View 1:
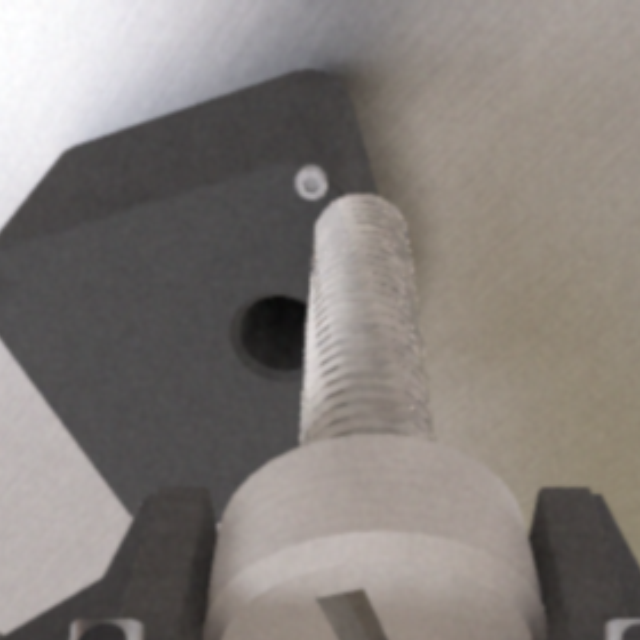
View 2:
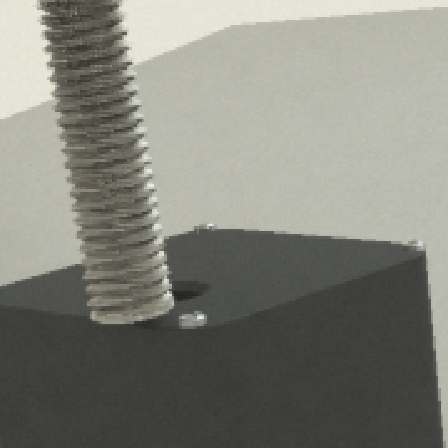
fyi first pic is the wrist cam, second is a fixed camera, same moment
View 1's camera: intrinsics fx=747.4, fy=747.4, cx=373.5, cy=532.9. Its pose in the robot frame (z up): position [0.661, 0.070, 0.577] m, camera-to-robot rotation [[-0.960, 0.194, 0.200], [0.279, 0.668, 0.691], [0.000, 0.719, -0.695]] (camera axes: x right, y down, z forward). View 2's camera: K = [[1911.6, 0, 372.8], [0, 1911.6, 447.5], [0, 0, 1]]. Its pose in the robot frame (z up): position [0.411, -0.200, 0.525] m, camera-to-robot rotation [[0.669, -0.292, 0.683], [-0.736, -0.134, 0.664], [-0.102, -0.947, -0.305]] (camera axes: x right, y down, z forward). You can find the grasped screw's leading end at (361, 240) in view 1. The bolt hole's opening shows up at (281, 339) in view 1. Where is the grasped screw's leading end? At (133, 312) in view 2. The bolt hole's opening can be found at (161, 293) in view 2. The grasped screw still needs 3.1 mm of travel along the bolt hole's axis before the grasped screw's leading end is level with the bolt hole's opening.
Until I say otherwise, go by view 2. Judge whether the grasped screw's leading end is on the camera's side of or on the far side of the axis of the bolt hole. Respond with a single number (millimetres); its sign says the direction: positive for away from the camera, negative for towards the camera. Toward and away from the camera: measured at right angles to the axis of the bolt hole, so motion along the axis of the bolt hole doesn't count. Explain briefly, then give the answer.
View 2: leading end at (133, 312), bolt hole at (161, 293)
View 1: leading end at (361, 240), bolt hole at (281, 339)
Let g be the gap along the axis, d the offset away from view 2's camera, and s the offset to the right in view 2
s ≈ -7.4 mm
In view 2 it looks -3.5 mm out along the axis: 0.98 g + 0.21 d = -3.5
In view 1 it looks -22.7 mm out along the axis: 0.53 g + 0.83 d - 0.15 s = -22.7
Solving: g = 3.0 mm, d = -30.6 mm
So: -30.6

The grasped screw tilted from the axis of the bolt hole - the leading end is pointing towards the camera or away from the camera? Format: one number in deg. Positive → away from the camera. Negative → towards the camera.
1
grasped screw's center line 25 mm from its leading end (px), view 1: (363, 300)
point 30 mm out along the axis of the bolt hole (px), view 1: (269, 417)
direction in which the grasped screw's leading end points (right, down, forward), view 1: [-0.03, -0.72, 0.69]
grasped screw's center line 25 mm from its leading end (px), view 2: (114, 205)
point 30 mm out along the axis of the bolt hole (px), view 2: (144, 172)
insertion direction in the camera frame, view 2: [0.10, 0.95, 0.30]
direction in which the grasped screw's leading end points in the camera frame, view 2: [0.13, 0.94, 0.32]
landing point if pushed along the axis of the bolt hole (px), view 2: (134, 325)
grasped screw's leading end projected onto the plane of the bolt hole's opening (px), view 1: (361, 233)
